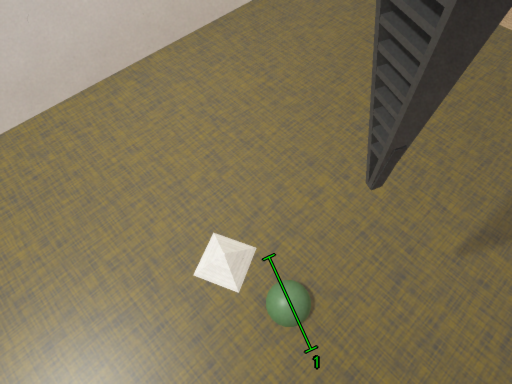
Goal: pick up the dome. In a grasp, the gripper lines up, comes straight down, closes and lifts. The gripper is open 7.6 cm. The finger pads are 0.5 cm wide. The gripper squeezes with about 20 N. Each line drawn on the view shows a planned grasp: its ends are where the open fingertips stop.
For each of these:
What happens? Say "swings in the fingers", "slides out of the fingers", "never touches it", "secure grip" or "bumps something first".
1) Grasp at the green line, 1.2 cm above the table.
slides out of the fingers
